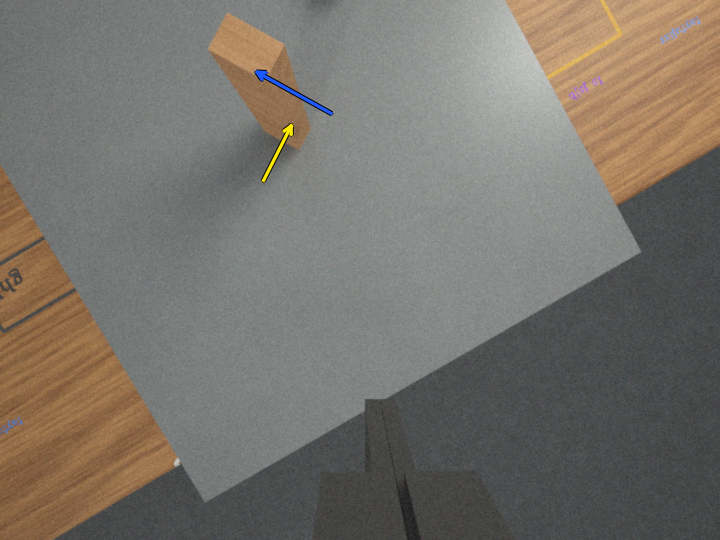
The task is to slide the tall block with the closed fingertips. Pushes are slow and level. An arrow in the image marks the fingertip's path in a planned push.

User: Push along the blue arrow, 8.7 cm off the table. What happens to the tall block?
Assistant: It starts to tip over.

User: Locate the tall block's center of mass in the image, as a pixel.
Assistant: (272, 98)
